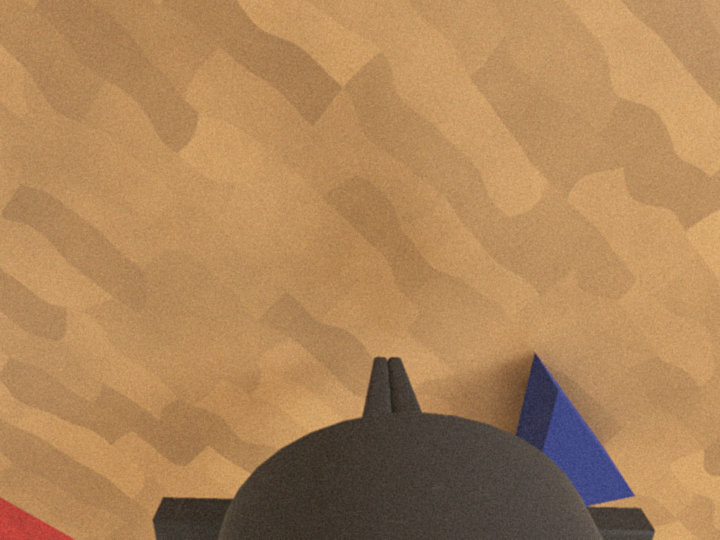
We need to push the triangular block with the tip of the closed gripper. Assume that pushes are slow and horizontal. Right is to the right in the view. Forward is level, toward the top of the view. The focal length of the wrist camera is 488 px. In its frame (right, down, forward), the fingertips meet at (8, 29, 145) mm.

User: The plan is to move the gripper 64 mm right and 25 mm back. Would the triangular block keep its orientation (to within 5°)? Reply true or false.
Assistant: false

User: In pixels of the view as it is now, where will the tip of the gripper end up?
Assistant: (586, 435)

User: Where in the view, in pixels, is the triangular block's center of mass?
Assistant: (560, 447)

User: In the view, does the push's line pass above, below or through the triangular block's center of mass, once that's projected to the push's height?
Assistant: Above it

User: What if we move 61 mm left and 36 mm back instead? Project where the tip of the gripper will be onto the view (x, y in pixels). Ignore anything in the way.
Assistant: (196, 461)
